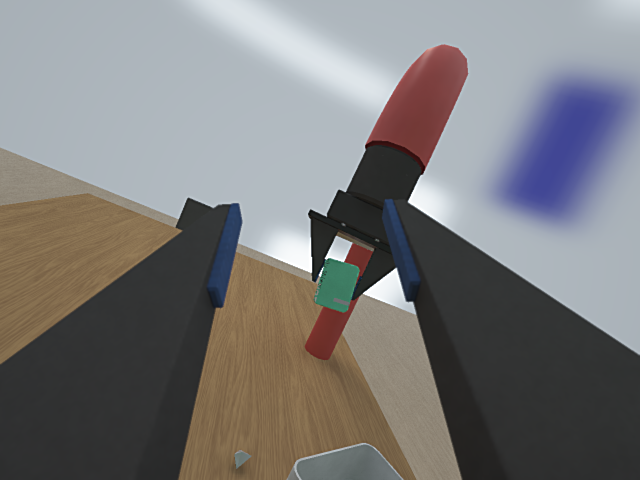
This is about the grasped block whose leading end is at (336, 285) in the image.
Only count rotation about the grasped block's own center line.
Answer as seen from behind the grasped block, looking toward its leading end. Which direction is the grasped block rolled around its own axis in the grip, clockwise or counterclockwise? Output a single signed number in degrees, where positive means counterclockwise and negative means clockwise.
-8.3
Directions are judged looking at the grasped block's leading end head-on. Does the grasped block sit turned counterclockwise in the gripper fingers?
yes
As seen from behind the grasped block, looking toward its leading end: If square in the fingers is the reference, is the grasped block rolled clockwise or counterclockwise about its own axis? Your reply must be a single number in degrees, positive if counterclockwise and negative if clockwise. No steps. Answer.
-8.3
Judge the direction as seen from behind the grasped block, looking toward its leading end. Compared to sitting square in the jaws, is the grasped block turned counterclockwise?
no
